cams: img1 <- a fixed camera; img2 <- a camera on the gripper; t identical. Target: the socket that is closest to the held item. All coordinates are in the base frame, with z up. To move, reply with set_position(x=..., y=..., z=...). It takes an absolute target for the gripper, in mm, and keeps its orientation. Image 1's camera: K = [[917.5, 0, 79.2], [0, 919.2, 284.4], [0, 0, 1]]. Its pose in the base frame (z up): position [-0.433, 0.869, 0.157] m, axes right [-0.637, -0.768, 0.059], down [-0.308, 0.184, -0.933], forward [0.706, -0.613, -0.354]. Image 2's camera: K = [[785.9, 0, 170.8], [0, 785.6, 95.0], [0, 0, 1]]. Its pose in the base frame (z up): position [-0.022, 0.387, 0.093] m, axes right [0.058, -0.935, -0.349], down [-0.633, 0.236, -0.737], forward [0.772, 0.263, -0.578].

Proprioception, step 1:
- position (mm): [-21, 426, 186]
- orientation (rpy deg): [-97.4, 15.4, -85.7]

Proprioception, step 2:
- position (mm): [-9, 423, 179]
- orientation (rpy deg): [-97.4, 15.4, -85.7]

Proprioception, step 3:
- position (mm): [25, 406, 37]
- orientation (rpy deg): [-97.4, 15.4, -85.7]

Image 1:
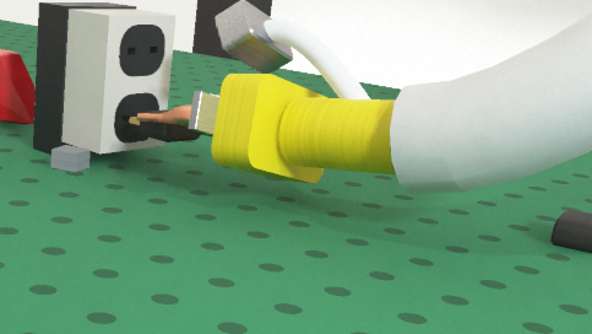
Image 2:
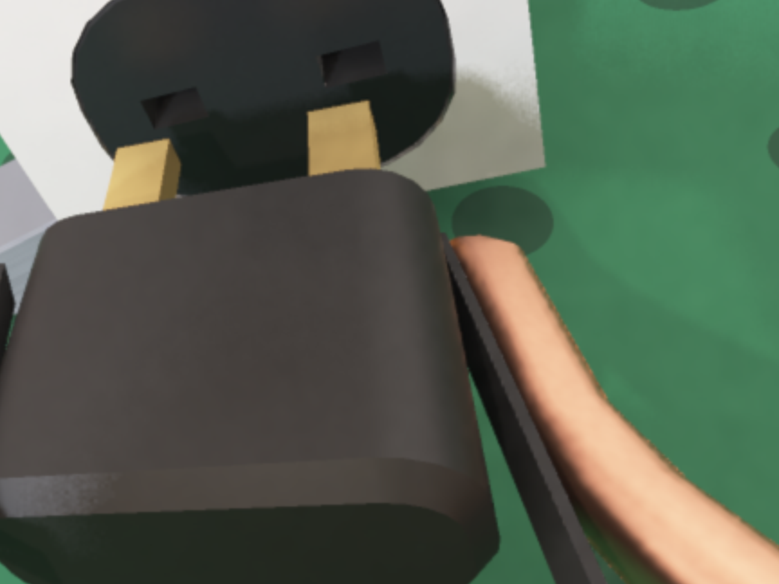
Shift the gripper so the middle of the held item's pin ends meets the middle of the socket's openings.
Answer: set_position(x=34, y=404, z=36)
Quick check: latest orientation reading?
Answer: [-97.4, 15.4, -85.7]
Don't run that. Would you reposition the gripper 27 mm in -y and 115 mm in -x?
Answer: set_position(x=-90, y=379, z=37)
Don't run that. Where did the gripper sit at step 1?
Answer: [-21, 426, 186]
